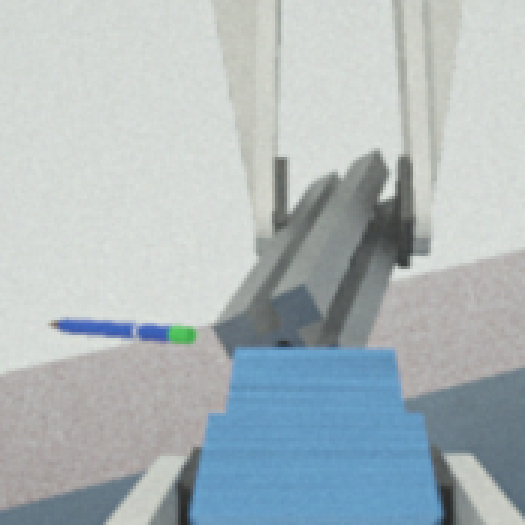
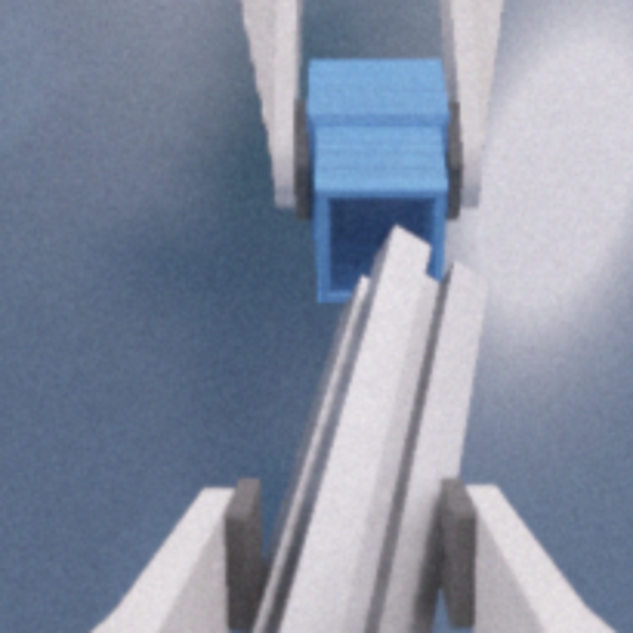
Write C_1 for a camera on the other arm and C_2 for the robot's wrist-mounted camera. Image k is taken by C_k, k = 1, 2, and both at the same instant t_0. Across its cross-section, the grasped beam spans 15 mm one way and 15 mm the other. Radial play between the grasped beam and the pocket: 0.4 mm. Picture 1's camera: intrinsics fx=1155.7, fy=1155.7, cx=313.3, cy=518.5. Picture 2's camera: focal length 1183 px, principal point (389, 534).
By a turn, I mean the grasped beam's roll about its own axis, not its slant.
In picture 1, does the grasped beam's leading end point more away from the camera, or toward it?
toward

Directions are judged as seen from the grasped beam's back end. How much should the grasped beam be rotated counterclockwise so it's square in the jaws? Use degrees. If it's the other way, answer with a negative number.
29

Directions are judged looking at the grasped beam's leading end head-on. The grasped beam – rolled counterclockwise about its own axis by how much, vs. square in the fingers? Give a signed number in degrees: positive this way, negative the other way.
29
